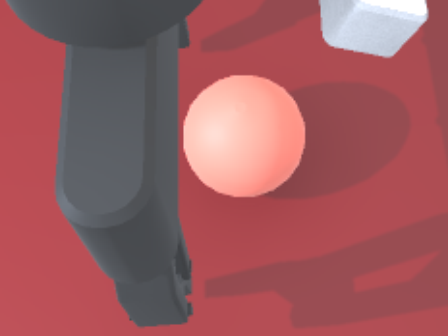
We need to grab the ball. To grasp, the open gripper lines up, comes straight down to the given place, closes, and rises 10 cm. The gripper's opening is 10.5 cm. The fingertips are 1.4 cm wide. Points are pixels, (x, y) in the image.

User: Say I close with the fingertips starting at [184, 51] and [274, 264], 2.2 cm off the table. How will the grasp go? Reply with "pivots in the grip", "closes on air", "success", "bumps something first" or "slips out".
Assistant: success
